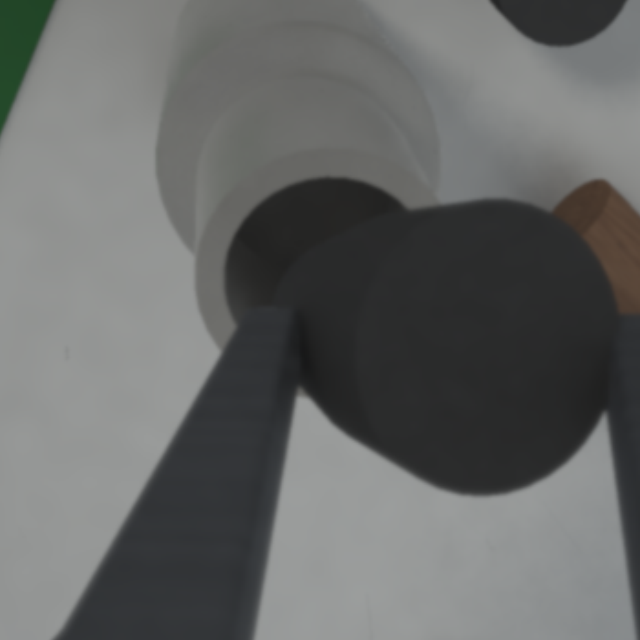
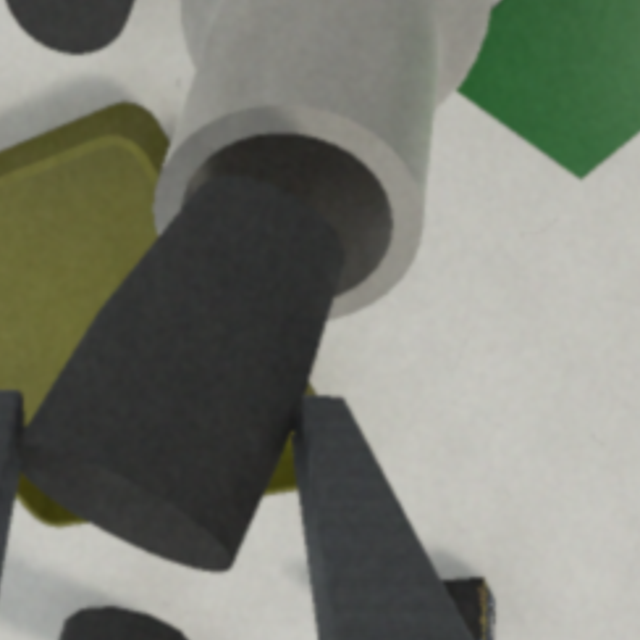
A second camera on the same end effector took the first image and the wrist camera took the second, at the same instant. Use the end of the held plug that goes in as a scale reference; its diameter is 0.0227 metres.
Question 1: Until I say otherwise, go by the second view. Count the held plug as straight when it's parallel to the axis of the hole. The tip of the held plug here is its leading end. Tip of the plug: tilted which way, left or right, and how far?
14° to the right

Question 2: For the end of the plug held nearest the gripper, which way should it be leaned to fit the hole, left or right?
right

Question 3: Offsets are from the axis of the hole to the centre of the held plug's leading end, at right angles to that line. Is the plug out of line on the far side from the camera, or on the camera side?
On the camera side, 2.6 mm.

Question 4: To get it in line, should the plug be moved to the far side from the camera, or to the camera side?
To the far side from the camera, 2.6 mm.

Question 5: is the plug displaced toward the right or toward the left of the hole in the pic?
toward the left

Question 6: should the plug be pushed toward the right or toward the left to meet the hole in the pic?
toward the right

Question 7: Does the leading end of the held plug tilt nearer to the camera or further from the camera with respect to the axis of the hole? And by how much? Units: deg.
19 deg nearer

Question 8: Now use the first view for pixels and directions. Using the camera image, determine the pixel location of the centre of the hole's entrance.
(330, 280)

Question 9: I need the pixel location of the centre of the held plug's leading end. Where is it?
(348, 320)

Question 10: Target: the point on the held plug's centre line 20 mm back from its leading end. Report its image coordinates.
(424, 336)

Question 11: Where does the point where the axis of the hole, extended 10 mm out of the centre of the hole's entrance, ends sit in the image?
(339, 315)

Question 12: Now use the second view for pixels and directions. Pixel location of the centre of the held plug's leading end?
(267, 233)

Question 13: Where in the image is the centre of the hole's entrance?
(284, 225)

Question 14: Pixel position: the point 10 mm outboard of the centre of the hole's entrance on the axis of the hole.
(271, 287)

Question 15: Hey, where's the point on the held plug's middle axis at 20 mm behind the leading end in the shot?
(182, 393)

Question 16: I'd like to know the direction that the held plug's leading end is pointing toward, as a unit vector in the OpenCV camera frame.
[0.46, -0.86, 0.24]

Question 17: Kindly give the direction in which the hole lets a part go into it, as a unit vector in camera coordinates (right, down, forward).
[0.23, -0.79, 0.57]

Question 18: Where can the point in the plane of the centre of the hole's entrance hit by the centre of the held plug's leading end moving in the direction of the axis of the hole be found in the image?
(274, 203)

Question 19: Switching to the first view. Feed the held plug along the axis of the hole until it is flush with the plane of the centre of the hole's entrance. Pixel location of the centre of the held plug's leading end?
(343, 302)

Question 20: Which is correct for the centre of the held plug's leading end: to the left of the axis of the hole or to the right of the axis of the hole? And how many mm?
0.8 mm right

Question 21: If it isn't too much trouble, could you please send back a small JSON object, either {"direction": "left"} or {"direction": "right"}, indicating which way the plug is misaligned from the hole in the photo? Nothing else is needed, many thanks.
{"direction": "right"}
